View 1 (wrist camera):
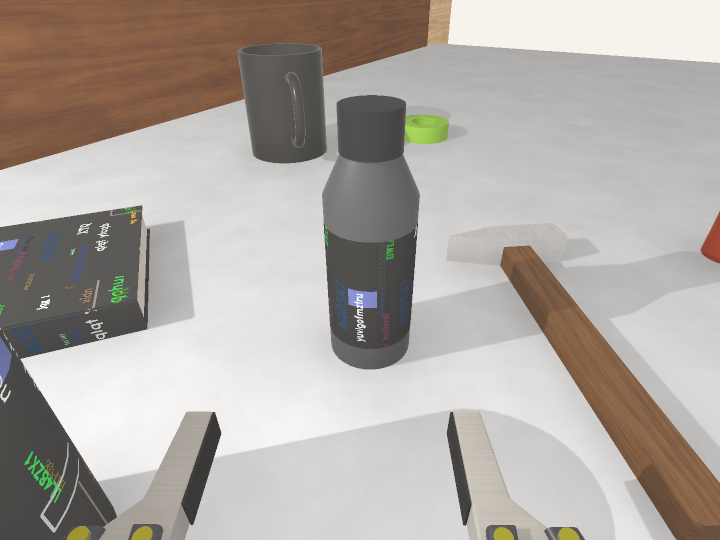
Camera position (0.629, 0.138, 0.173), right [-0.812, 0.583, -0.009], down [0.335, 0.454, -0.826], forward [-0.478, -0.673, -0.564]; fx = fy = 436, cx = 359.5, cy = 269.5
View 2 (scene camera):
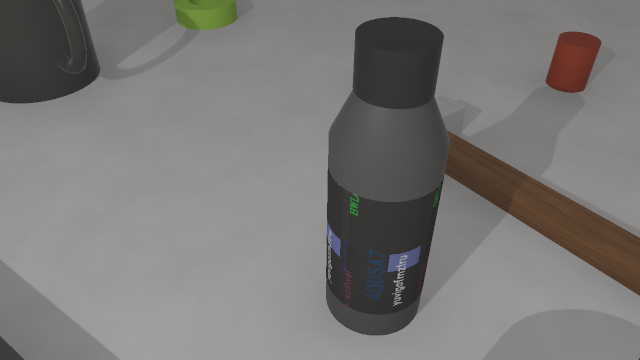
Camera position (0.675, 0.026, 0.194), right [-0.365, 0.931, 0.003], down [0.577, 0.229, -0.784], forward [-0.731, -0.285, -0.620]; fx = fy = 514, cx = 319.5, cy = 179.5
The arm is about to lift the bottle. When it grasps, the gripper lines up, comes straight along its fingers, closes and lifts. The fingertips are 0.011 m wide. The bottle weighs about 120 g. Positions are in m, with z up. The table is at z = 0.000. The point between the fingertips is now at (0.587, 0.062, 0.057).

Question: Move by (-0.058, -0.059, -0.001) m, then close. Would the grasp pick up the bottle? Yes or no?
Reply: No
